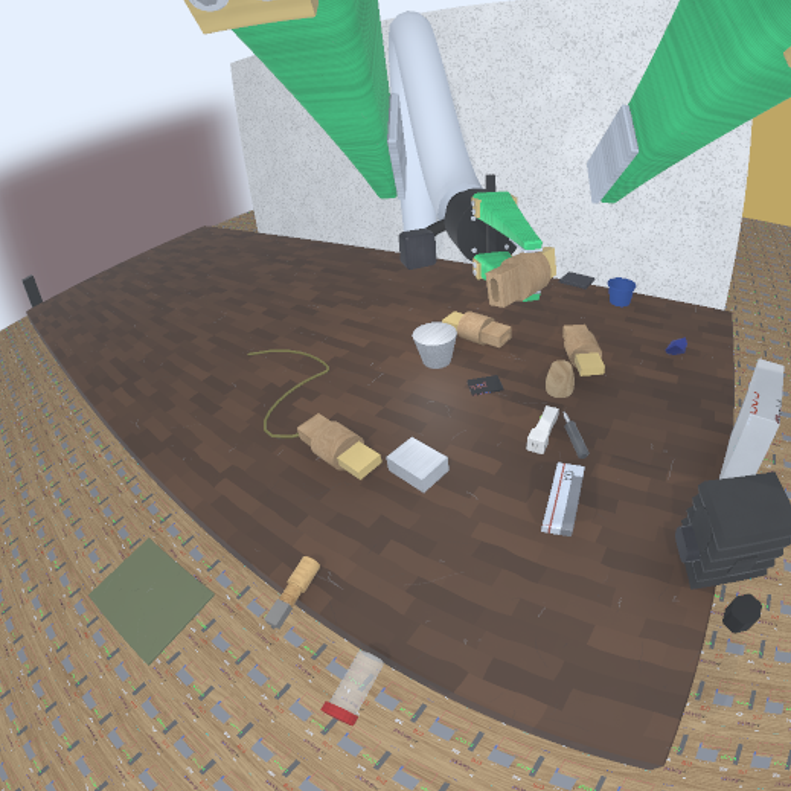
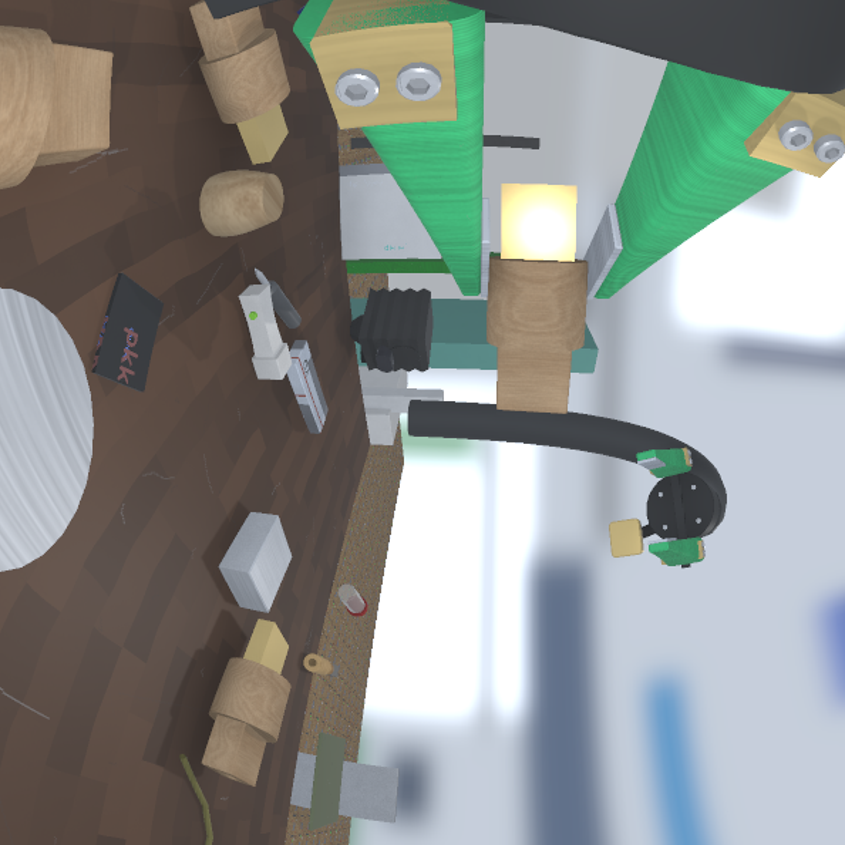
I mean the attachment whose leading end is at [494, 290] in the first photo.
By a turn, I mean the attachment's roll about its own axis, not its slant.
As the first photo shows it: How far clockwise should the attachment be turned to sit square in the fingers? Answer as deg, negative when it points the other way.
9
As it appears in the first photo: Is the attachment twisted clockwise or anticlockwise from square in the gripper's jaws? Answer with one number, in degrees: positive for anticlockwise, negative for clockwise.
9
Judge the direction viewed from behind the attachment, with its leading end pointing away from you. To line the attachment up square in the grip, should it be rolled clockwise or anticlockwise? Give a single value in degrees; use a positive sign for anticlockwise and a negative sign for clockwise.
9
